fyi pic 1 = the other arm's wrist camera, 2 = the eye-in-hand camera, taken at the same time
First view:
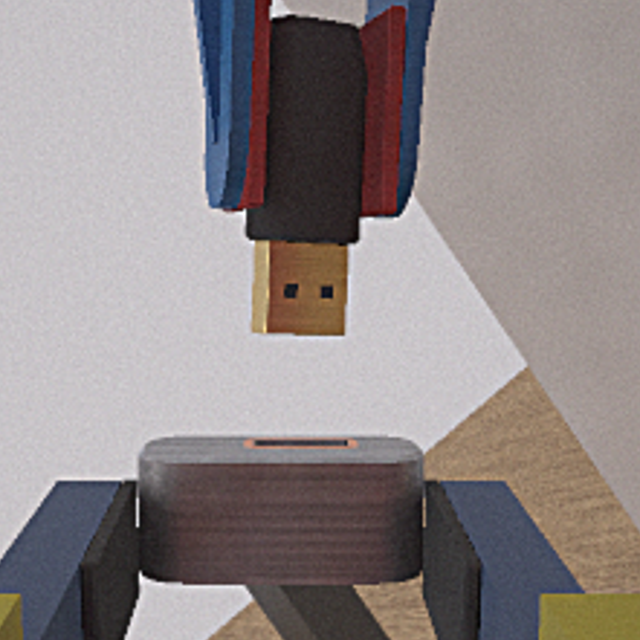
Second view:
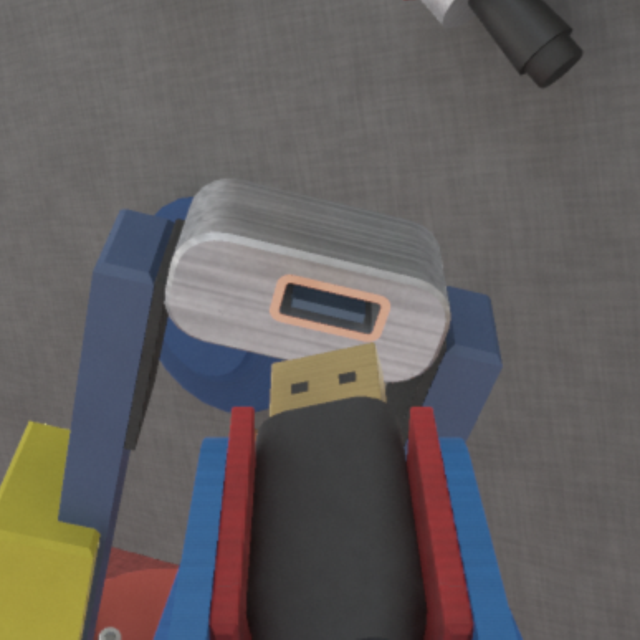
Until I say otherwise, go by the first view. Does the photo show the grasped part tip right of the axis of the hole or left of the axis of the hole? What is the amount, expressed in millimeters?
0 mm

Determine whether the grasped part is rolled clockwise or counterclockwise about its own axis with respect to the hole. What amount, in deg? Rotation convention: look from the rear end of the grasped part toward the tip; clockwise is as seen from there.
29° counterclockwise

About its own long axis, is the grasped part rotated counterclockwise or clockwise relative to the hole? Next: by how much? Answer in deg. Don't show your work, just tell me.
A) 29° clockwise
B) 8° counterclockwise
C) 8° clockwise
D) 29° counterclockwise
D
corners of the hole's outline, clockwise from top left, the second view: (286, 281), (382, 303), (371, 335), (277, 313)
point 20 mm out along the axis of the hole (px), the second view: (325, 410)
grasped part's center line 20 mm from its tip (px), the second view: (332, 494)
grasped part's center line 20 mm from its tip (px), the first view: (305, 179)
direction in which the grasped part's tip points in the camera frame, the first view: [-0.04, 0.99, 0.11]
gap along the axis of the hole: 14 mm

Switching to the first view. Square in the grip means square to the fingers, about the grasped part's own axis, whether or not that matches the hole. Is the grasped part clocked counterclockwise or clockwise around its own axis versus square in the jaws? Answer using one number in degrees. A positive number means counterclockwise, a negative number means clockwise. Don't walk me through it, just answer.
15
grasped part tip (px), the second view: (327, 367)
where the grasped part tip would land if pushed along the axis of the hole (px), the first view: (298, 441)
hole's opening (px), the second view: (329, 308)
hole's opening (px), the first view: (300, 443)
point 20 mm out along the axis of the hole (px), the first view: (301, 290)

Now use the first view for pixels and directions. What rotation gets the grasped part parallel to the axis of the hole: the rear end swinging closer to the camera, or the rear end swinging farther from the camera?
closer

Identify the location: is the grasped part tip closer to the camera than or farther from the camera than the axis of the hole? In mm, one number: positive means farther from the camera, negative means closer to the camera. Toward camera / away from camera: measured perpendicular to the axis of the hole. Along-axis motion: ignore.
2
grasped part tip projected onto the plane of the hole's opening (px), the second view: (330, 298)
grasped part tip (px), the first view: (298, 334)
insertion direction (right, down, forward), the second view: [0.05, -0.50, 0.87]
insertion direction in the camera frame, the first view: [0.00, 0.99, 0.14]

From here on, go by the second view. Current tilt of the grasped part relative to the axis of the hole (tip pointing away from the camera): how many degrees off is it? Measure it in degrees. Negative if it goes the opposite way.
1

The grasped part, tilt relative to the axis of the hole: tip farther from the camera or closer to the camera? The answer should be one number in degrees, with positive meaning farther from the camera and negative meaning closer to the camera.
1
